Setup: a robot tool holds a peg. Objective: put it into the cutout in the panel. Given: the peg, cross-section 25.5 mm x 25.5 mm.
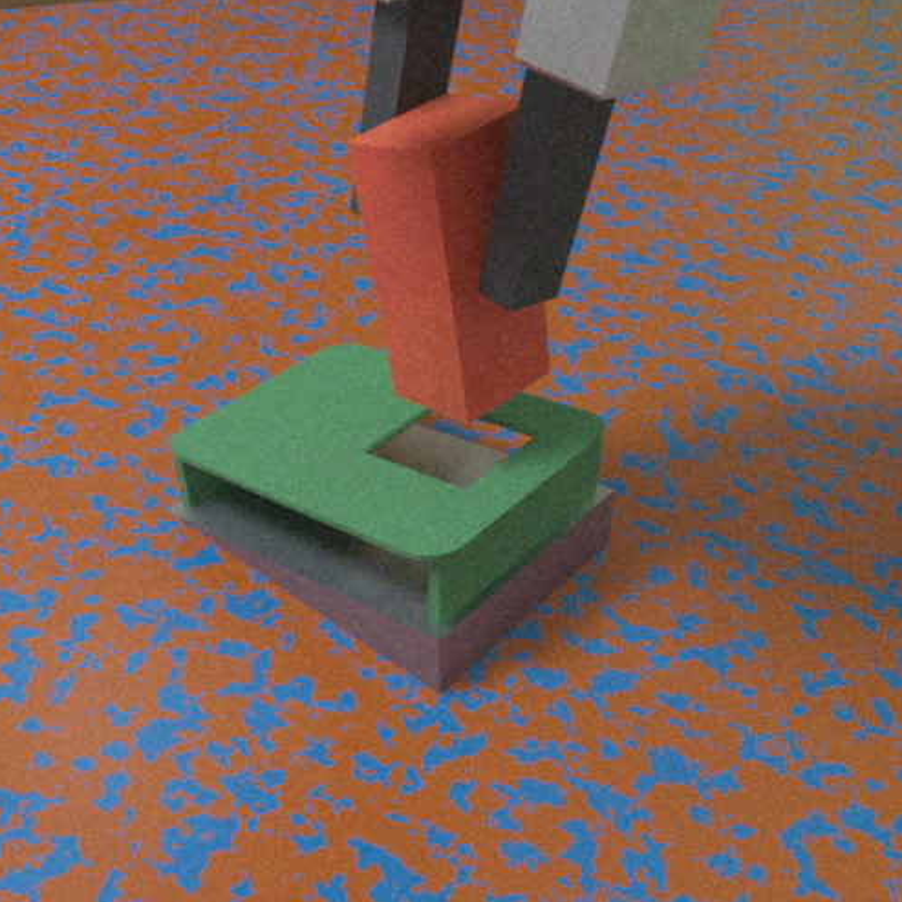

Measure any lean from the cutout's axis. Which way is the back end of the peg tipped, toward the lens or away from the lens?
Toward the lens
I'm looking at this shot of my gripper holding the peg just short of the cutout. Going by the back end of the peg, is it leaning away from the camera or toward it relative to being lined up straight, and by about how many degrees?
Toward the camera, 2°
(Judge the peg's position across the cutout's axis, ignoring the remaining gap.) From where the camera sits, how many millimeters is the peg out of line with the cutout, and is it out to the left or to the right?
4 mm, to the right
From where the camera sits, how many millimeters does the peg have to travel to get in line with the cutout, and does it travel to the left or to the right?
4 mm, to the left
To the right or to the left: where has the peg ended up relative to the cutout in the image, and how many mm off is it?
To the right, 4 mm
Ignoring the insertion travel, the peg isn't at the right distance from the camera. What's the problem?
It's too far from the camera.
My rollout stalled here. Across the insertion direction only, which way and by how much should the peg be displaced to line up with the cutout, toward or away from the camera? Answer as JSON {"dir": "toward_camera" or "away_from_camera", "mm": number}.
{"dir": "toward_camera", "mm": 3}
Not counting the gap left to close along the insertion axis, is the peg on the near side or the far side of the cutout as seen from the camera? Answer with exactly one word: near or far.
far
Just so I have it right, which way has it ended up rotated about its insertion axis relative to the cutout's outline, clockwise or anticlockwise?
Clockwise
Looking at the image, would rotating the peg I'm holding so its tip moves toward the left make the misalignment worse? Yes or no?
No
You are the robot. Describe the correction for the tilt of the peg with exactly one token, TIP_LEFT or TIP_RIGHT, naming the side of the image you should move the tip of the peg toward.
TIP_LEFT
